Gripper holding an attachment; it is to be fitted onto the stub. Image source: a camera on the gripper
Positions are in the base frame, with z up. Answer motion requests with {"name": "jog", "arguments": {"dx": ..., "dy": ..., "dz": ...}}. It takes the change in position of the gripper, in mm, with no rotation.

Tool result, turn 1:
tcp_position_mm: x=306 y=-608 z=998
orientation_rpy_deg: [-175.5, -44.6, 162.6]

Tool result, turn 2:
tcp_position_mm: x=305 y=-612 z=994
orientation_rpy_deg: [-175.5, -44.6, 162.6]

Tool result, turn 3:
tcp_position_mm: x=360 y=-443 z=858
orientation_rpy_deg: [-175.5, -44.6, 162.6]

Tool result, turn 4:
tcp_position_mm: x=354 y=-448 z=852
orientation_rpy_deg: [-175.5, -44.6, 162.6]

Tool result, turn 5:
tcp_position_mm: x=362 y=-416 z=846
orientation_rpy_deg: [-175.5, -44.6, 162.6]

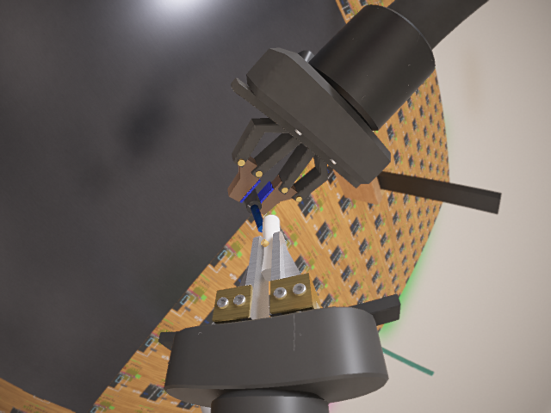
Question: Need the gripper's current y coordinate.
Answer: -416 mm
